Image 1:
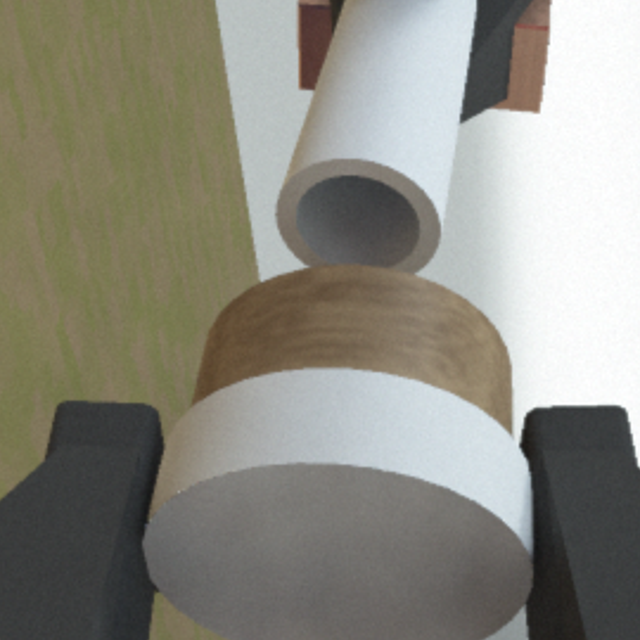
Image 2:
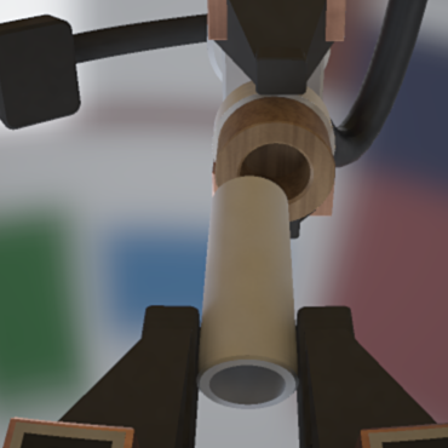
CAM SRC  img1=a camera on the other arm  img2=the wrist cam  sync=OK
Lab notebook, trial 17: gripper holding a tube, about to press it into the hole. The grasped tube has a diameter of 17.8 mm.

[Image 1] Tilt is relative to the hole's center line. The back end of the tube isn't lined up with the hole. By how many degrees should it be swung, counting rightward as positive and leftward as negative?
-5°
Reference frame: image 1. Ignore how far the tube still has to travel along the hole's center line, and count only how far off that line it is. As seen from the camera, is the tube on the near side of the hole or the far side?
near
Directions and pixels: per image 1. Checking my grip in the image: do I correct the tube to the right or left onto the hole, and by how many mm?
Right, 1.5 mm
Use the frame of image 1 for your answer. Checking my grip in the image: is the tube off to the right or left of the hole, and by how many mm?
Left, 1.5 mm
